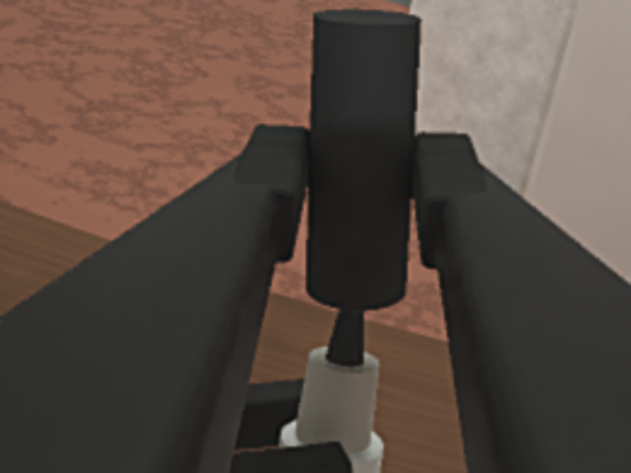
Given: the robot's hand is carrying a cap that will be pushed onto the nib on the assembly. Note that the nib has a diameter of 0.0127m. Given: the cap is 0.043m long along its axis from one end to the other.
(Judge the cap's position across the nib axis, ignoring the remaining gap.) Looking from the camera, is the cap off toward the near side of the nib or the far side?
Near side

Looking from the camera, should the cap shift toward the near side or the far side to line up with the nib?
Far side

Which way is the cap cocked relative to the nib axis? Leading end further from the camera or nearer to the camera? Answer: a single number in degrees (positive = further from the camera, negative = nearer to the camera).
7

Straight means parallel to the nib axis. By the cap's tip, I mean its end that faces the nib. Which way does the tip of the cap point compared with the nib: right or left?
Right

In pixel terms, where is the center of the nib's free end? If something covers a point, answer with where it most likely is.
(352, 304)

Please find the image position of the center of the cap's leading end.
(355, 290)

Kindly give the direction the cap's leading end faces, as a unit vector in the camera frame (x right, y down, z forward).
[-0.05, 0.99, 0.14]

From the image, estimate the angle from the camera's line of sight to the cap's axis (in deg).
66°

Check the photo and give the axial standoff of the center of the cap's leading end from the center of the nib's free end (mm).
3.1 mm

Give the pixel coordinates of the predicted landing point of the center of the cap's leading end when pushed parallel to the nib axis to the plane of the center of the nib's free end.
(353, 308)

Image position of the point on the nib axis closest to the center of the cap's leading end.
(355, 286)

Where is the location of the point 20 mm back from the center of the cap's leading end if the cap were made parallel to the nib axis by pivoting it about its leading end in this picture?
(374, 167)
